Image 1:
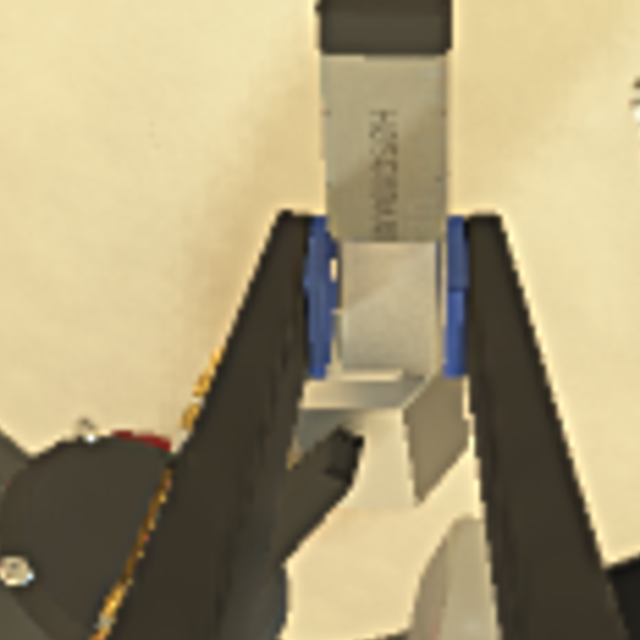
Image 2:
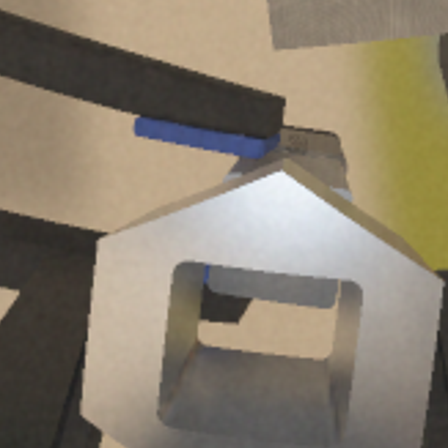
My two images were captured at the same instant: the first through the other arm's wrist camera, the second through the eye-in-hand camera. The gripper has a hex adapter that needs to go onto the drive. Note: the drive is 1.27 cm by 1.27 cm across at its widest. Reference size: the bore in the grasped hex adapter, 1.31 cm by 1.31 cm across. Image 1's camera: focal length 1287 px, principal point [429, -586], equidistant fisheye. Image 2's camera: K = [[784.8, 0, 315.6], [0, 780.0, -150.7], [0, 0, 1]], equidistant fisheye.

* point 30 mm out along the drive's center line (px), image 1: [395, 471]
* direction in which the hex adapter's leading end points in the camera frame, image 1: [-0.08, -0.99, -0.09]
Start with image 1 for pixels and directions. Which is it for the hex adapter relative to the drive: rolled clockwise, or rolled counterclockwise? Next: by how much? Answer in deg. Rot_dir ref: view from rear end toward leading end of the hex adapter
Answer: 2 degrees counterclockwise
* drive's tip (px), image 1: [392, 340]
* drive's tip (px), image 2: [279, 242]
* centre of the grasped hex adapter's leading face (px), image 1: [353, 345]
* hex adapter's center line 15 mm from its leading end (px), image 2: [263, 330]
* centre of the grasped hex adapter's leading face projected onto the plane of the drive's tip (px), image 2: [271, 289]
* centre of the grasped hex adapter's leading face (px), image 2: [270, 292]
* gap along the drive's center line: 1 mm
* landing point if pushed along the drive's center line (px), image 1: [353, 340]
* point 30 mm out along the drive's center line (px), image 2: [260, 346]
